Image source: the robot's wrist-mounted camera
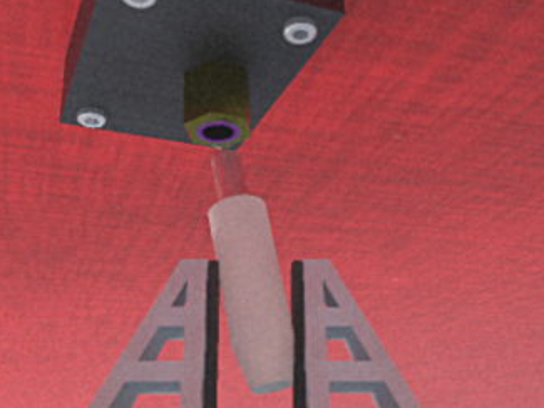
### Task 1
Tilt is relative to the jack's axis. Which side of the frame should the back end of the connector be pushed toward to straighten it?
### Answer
Left
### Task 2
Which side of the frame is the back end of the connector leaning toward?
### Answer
Right
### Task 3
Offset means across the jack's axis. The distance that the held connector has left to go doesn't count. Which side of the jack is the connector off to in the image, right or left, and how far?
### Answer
Right, 1 mm
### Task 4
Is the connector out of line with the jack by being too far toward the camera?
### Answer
No
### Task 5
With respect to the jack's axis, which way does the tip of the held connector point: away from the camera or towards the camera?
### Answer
away
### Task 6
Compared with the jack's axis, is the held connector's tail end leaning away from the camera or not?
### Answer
no
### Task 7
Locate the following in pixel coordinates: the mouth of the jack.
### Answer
x=218, y=132
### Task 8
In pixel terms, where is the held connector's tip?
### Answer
x=226, y=156
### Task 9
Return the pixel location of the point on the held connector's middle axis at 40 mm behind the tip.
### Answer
x=270, y=378
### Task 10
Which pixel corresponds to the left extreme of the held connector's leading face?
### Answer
x=215, y=157
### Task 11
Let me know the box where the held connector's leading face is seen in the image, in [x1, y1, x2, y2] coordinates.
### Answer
[215, 149, 237, 162]
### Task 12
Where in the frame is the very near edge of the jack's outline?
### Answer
x=217, y=124
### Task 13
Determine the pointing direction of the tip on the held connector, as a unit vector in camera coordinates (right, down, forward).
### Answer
[-0.19, -0.86, 0.48]
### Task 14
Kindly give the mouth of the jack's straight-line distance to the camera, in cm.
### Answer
12.6 cm
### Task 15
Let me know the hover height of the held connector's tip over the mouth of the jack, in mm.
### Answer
4 mm
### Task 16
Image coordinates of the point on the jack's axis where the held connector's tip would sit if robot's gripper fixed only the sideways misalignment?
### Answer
x=218, y=151
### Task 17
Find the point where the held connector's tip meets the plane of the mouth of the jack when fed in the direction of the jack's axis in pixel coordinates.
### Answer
x=226, y=137
